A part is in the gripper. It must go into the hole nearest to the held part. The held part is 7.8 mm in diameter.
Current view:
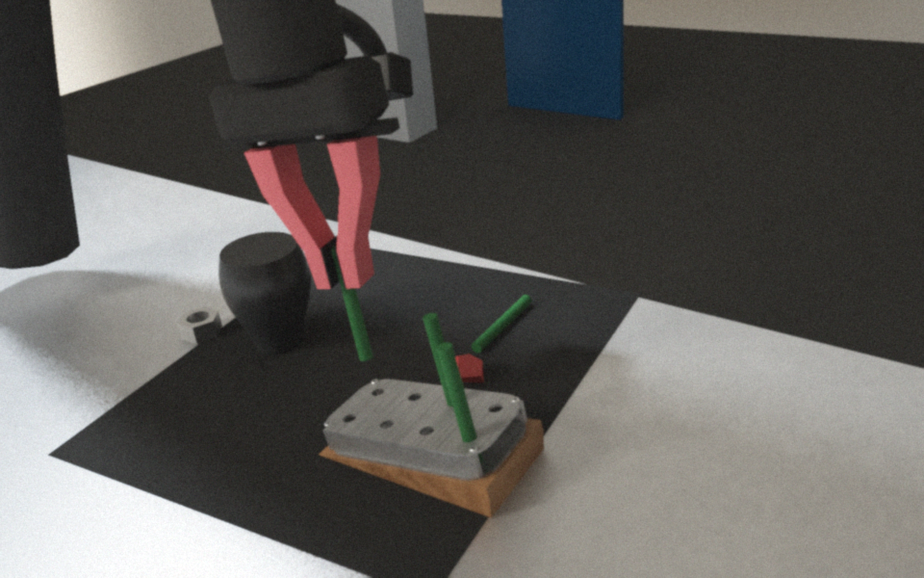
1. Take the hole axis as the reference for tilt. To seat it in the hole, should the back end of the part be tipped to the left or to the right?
left

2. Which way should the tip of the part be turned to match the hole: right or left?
Right
